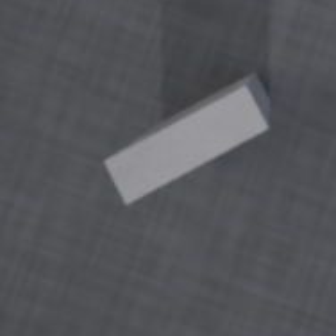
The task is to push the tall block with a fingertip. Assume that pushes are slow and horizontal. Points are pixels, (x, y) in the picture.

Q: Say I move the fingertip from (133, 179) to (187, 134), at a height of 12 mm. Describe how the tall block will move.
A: It slides along with almost no turn.
